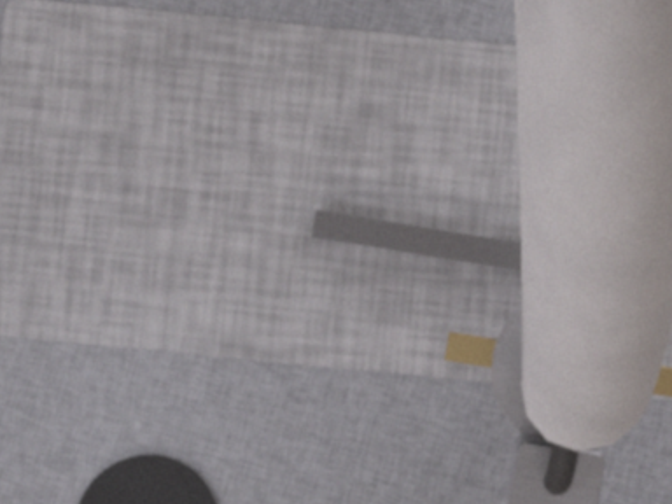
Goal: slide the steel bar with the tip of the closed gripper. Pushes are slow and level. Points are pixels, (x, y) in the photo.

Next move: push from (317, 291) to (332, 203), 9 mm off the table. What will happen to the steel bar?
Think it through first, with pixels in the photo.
In the photo, it goes mostly up.
The center of mass is at (460, 246).
The push's line passes left of the center of mass.
Pushing up, left of the center of mass, turns it clockwise.
Answer: It slides, and turns clockwise by about 15° (seen from above).
